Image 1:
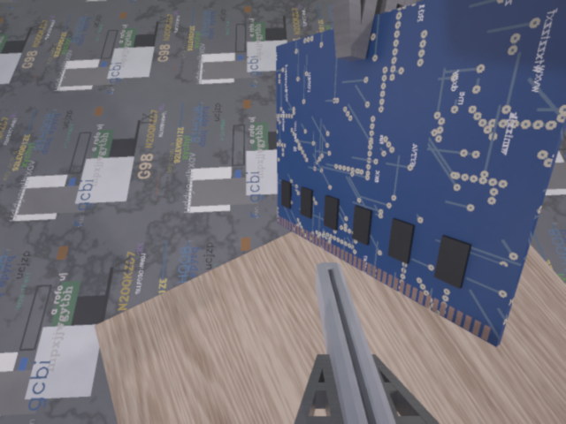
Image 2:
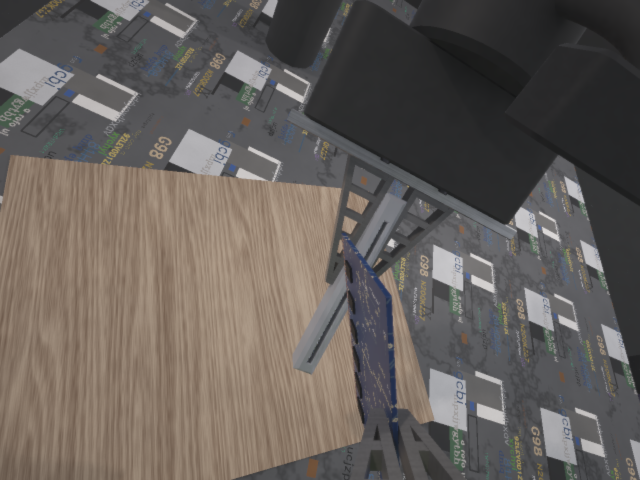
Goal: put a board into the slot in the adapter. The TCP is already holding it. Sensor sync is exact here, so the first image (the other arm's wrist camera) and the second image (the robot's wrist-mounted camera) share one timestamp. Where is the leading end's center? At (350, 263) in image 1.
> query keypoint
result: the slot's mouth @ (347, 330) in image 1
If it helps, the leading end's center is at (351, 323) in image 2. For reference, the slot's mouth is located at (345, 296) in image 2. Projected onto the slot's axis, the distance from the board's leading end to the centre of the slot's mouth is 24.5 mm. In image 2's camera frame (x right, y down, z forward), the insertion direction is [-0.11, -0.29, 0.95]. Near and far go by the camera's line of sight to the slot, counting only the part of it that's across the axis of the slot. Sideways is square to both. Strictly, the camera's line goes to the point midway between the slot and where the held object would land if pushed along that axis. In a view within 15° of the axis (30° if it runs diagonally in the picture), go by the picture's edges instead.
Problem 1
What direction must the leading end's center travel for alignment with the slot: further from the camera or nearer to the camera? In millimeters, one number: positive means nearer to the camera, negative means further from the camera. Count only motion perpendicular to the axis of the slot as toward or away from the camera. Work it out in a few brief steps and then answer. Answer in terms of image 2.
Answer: Image 2: leading end at (351, 323), slot at (345, 296)
Image 1: leading end at (350, 263), slot at (347, 330)
Let g be the gap along the axis, d the offset away from image 2's camera, and s the offset to the right in image 2
s ≈ -2.7 mm
In image 2 it looks 12.9 mm out along the axis: 0.44 g + 0.9 d + 0.01 s = 12.9
In image 1 it looks 21.3 mm out along the axis: 0.78 g + 0.3 d - 0.55 s = 21.3
Solving: g = 24.5 mm, d = 2.4 mm
So: 2.4

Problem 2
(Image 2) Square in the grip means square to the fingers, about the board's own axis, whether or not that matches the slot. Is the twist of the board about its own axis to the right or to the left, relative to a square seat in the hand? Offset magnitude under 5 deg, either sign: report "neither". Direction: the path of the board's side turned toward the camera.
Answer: left

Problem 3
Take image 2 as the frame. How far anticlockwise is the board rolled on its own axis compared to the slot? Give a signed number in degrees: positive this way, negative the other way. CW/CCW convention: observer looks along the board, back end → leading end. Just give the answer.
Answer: 33

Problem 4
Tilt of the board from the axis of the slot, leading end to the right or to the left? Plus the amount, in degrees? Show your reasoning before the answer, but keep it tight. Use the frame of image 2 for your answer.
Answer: Leading end at (351, 323)
50 mm back along its center line: (378, 392)
If it were straight, that would be at (378, 392)
The difference has a component of 0.0 px to the right
At about 2.89 px/mm, that's 0.0 / 2.89 = 0.0 mm
Its back end leans asin(0.0 / 50) = 0° that way
So: 0 deg

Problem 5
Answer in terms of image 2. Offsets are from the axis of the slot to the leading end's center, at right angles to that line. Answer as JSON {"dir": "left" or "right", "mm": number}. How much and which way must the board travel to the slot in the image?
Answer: {"dir": "right", "mm": 2.7}

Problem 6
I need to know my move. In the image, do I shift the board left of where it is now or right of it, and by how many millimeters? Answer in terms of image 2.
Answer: Right of it, 2.7 mm
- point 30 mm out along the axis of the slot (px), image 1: (353, 253)
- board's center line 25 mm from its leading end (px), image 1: (356, 190)
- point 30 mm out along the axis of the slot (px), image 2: (356, 322)
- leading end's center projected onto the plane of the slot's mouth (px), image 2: (342, 302)
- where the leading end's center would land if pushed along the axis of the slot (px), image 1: (345, 324)
